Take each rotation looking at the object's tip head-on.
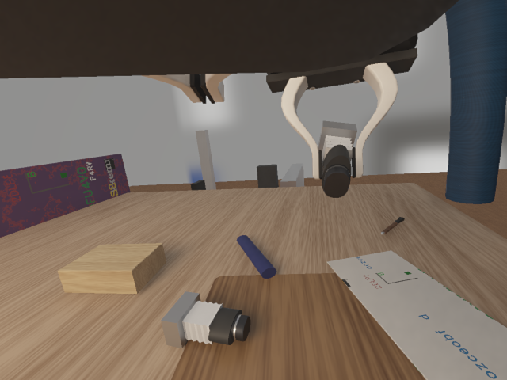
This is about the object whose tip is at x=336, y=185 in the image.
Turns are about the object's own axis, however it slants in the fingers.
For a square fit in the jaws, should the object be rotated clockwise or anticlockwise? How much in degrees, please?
anticlockwise, 13 deg
